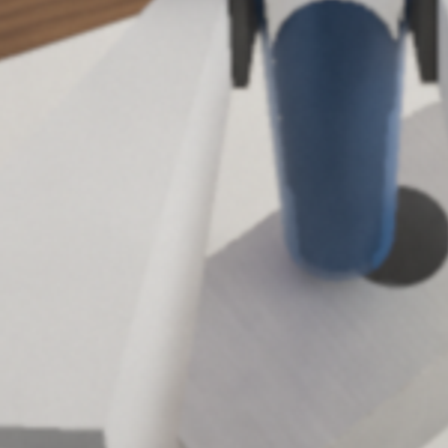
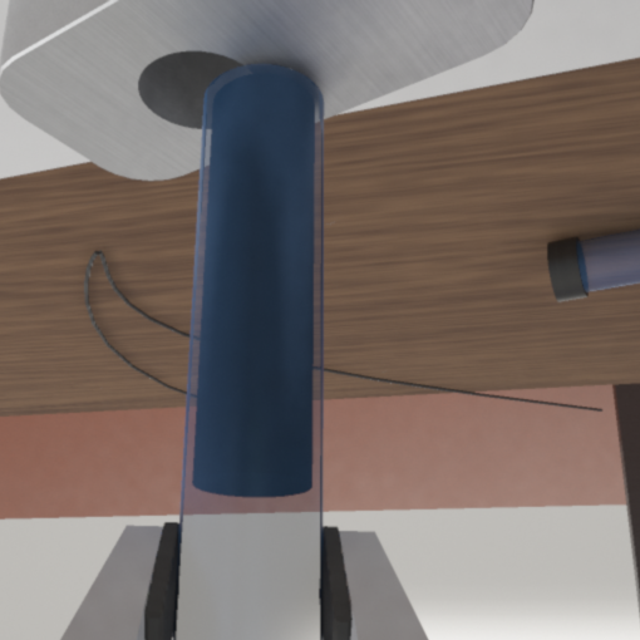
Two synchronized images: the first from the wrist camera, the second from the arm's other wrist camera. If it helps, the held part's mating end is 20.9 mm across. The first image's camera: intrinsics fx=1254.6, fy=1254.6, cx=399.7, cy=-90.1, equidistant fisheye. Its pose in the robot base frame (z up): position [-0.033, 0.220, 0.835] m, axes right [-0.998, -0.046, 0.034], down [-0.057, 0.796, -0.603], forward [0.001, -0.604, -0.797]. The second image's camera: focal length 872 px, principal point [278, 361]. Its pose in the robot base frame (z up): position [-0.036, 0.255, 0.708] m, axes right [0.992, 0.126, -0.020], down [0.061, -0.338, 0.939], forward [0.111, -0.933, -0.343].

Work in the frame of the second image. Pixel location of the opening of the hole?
[200, 92]
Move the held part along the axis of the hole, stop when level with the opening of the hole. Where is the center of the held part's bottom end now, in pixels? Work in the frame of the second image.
[264, 98]
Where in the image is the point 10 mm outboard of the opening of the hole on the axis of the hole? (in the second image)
[197, 141]
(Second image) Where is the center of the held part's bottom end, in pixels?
[264, 99]
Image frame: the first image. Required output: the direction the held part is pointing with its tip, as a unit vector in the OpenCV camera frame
[-0.03, 0.60, 0.80]
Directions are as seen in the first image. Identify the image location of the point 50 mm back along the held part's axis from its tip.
[335, 109]
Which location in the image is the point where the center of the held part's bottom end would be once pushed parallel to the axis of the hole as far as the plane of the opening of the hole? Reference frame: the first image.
[338, 232]
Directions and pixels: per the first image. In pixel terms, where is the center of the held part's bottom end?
[338, 232]
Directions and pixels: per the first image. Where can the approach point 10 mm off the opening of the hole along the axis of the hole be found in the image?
[398, 215]
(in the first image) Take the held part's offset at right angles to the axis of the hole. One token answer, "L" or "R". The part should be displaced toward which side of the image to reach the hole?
R
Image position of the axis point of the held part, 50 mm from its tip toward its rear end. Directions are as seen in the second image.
[256, 369]
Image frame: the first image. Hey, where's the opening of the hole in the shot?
[396, 235]
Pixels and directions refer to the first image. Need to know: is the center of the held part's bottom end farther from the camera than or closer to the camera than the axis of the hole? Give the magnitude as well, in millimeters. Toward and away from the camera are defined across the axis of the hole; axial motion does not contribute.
farther, 0.3 mm
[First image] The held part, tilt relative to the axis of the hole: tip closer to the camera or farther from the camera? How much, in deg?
0 degrees
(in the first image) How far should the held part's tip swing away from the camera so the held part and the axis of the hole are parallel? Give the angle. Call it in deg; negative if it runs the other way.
0
